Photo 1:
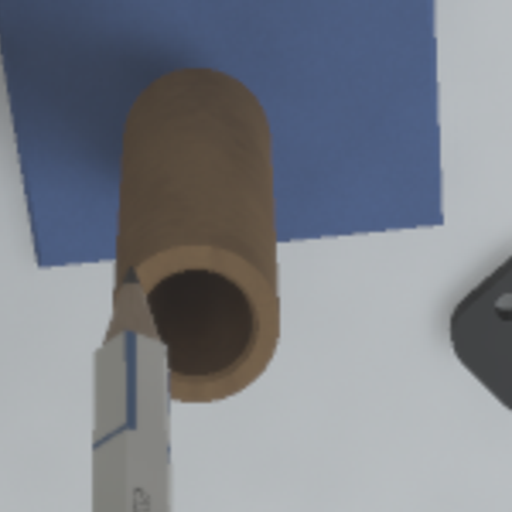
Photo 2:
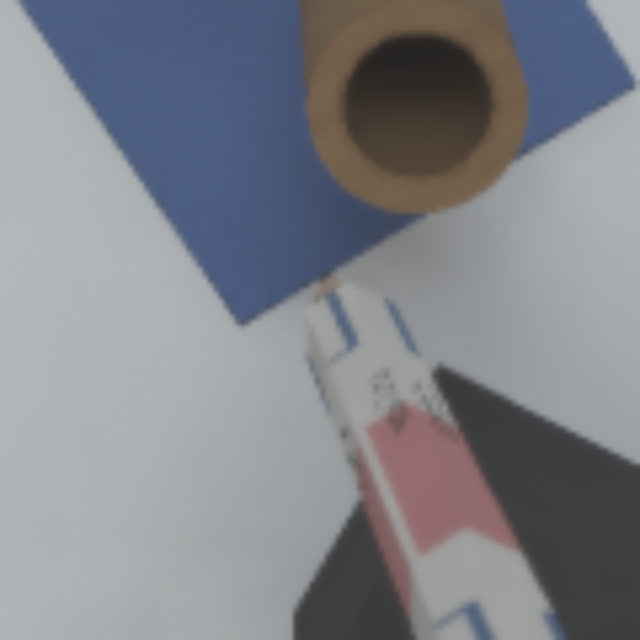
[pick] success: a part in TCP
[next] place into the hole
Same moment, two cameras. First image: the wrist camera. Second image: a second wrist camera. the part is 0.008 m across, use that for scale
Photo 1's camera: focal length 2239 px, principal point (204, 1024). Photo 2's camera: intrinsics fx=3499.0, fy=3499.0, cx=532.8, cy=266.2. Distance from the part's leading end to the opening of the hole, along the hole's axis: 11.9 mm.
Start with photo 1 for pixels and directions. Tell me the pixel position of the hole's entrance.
(195, 326)

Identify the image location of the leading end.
(131, 270)

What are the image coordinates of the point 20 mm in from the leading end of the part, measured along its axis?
(132, 383)

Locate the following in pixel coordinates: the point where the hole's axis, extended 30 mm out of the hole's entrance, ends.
(195, 465)

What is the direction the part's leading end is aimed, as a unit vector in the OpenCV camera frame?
[-0.02, -0.77, 0.64]

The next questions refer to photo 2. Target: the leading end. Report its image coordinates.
(326, 278)

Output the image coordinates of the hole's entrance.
(418, 108)

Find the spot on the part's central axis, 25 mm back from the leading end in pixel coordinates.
(362, 359)

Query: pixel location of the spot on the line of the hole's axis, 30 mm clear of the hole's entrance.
(437, 212)

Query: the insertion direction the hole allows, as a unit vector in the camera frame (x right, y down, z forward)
[-0.08, -0.31, 0.95]

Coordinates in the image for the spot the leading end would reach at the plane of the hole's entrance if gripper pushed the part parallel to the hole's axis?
(323, 235)

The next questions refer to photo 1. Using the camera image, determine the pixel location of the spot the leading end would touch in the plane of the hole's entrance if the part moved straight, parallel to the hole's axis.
(134, 220)

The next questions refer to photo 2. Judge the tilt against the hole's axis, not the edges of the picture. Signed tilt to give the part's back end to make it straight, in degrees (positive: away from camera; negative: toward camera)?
+3°

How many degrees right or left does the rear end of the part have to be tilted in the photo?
5° left.

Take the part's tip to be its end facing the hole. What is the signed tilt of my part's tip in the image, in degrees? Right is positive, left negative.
-5°

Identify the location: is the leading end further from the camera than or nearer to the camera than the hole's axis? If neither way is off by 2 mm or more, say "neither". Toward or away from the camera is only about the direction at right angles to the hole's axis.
Further

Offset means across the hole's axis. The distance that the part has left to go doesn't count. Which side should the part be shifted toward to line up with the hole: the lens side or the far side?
the lens side

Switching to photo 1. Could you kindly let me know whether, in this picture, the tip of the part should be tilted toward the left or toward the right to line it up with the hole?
The tip should be tilted toward the right.
